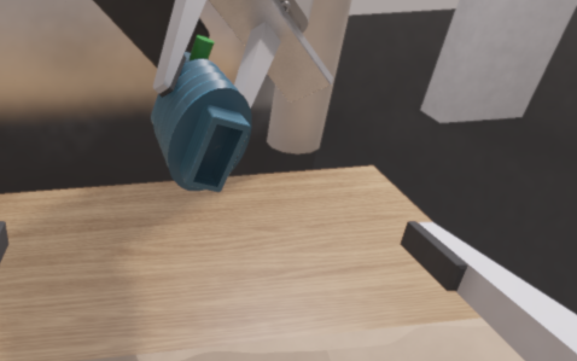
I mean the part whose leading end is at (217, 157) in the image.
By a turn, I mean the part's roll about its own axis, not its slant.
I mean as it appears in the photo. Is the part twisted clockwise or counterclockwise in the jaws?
counterclockwise
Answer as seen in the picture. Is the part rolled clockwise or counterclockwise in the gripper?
counterclockwise
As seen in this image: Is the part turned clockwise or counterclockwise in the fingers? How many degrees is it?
counterclockwise, 29 degrees
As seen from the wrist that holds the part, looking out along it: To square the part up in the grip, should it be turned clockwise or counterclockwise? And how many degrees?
counterclockwise, 29 degrees
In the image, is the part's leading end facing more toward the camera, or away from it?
toward
